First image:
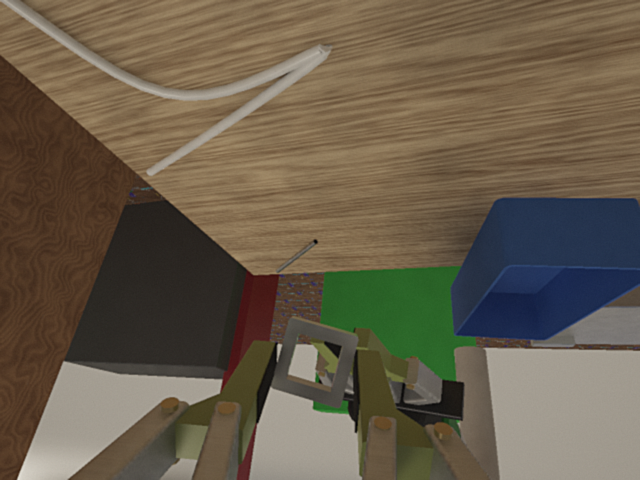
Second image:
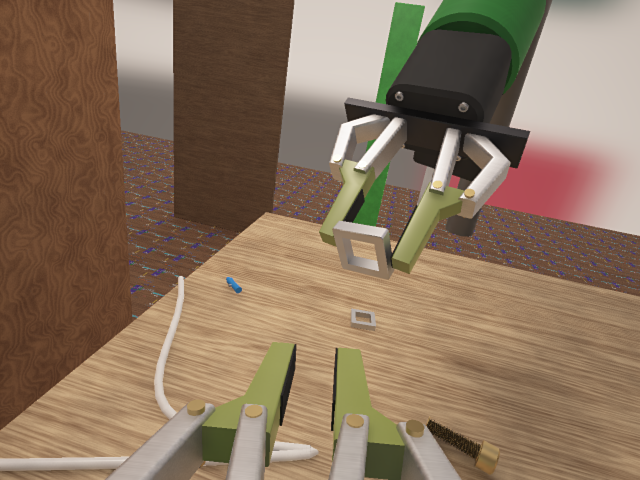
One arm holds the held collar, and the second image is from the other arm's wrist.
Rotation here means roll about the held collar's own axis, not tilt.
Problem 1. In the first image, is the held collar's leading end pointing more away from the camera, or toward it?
Away
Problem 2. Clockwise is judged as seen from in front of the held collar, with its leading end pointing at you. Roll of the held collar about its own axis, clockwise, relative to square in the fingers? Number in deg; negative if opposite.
-11
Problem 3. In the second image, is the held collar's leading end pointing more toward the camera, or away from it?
Toward
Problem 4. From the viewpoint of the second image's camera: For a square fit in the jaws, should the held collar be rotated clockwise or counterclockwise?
Clockwise
